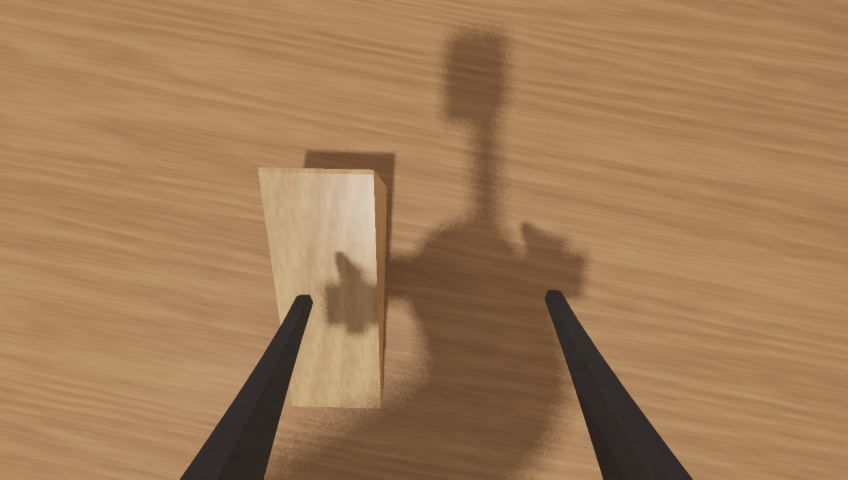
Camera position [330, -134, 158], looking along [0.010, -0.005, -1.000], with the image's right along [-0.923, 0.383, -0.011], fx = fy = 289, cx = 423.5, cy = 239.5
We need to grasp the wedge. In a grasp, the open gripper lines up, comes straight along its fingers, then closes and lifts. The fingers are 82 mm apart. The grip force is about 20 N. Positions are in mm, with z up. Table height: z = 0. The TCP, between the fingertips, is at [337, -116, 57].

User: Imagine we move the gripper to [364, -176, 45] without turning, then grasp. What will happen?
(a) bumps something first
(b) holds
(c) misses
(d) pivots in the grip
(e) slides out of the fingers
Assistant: c

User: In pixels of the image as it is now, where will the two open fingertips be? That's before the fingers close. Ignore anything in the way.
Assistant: [202, 175] and [410, 171]
